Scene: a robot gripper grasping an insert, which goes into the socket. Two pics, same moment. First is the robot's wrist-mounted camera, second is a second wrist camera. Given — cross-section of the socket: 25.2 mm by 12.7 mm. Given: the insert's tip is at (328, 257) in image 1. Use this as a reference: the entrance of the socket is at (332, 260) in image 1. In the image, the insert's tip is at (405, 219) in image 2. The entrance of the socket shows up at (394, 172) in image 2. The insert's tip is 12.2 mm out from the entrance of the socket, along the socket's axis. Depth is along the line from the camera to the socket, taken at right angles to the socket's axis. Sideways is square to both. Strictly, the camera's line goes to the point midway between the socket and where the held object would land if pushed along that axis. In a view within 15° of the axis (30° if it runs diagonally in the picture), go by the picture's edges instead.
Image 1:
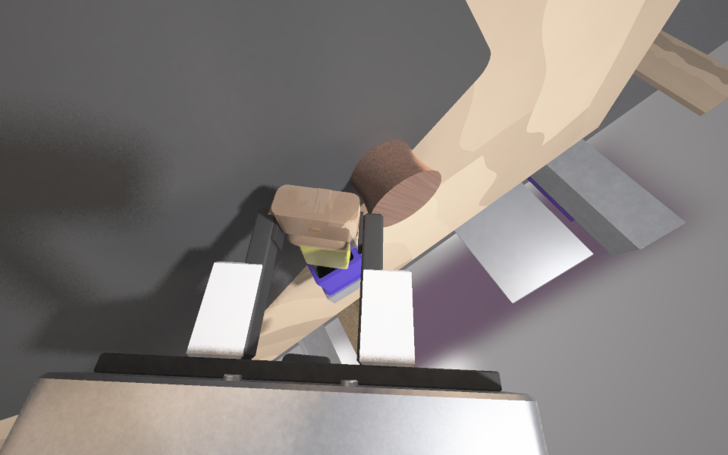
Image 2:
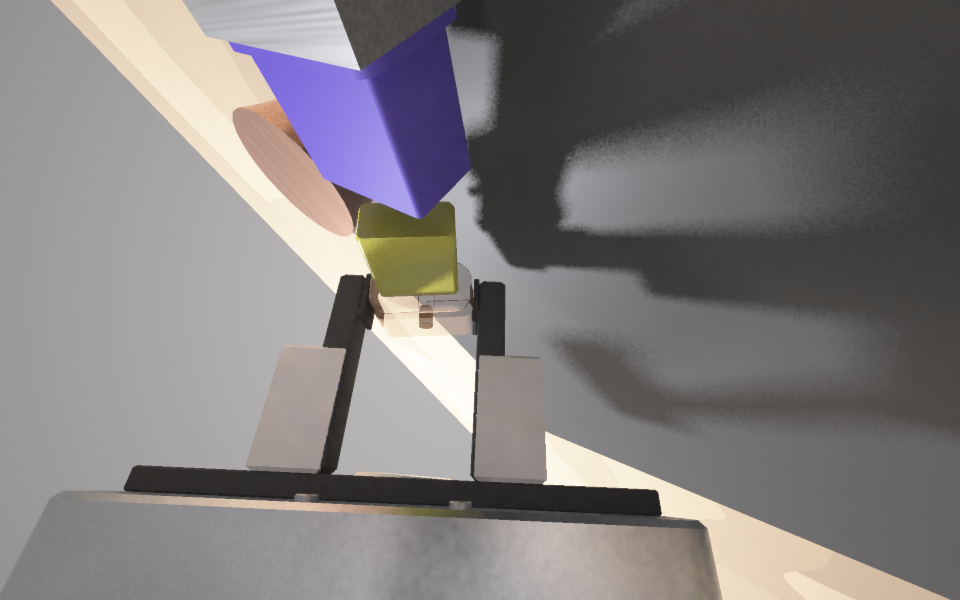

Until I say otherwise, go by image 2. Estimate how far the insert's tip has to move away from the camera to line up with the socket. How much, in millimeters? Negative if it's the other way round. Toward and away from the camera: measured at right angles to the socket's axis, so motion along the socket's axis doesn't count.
1.3
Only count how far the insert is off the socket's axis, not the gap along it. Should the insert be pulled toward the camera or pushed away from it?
pushed
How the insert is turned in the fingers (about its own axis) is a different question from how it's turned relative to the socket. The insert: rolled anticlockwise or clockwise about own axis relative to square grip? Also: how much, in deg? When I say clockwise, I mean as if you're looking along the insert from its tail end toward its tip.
6° clockwise
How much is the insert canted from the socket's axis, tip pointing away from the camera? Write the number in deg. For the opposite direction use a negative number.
-9
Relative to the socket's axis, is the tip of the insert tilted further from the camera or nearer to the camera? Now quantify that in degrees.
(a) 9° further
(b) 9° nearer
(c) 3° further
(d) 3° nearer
b
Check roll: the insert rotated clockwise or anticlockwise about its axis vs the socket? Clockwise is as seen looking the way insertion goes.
Clockwise
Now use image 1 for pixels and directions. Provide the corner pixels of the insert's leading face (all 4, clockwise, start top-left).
(311, 246), (349, 251), (346, 269), (307, 263)
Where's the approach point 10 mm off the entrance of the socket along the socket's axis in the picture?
(328, 255)
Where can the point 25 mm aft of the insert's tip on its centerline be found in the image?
(324, 239)
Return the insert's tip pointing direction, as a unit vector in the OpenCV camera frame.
[-0.03, 0.47, 0.88]
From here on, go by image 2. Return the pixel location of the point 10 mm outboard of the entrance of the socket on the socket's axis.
(408, 206)
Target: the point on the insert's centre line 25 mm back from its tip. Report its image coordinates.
(418, 273)
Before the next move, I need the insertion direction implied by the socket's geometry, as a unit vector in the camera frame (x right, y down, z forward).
[-0.14, -0.55, -0.82]
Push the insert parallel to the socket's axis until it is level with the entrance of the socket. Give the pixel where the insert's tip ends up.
(388, 178)
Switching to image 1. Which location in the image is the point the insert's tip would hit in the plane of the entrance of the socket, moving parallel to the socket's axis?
(333, 263)
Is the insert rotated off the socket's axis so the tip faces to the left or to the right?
Left
